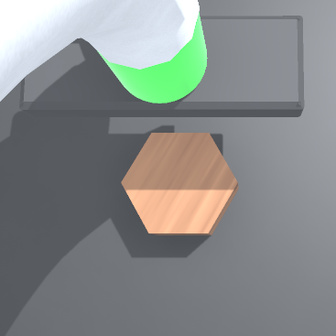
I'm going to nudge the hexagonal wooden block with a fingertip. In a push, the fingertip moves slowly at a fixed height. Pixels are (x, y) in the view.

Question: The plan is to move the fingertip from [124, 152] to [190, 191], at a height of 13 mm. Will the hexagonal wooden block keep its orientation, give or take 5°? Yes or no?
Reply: Yes
